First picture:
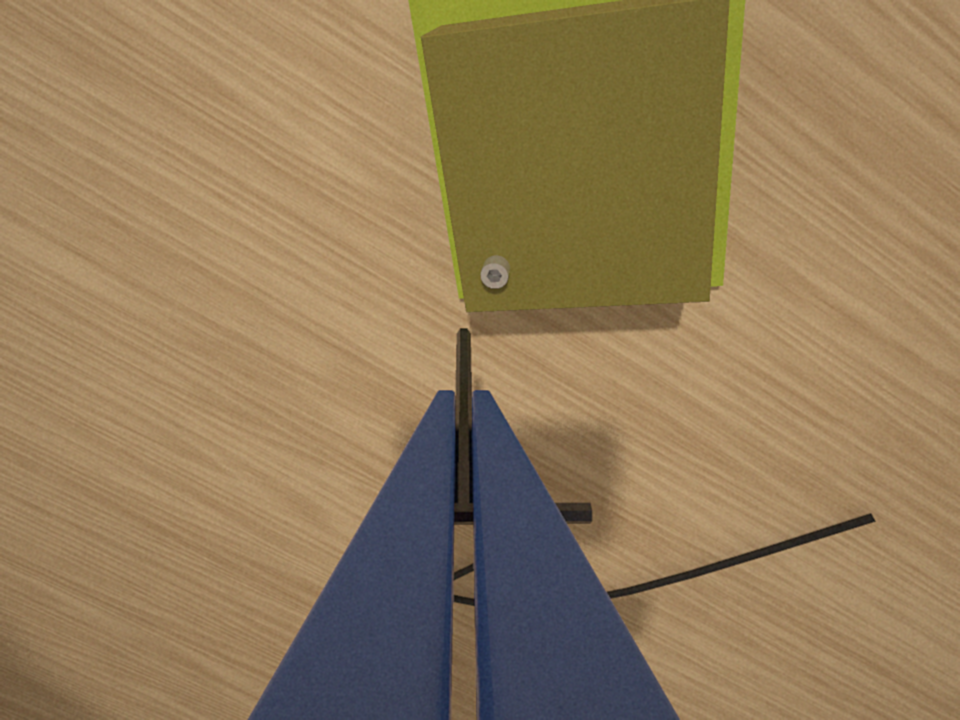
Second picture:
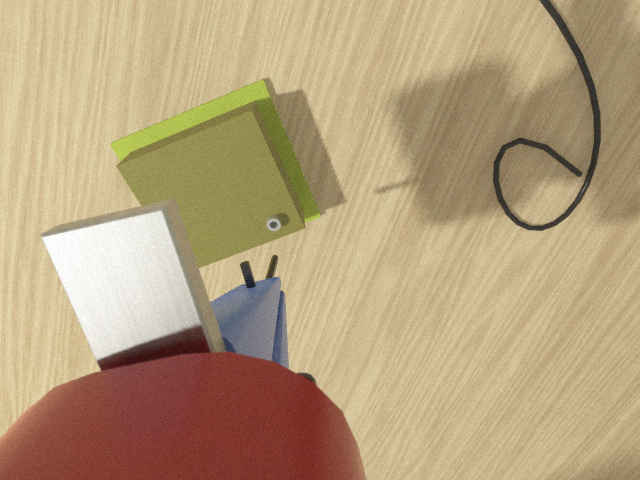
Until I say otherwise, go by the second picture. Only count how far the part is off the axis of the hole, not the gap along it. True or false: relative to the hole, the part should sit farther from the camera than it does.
False
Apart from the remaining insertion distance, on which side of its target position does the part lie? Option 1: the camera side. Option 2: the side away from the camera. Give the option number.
2
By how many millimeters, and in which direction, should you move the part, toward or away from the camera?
2.6 mm toward the camera
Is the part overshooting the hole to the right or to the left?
right
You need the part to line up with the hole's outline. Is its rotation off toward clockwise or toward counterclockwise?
It's off toward clockwise.
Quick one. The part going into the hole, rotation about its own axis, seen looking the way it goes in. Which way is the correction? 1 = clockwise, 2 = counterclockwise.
2
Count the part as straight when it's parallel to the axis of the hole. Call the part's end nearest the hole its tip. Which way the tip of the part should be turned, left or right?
It should be turned to the left.
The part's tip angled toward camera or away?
away
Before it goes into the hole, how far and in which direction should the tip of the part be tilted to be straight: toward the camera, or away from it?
9.0° toward the camera
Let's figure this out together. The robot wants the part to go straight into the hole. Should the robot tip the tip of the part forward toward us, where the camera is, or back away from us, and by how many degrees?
Forward toward us, 9.0 degrees.
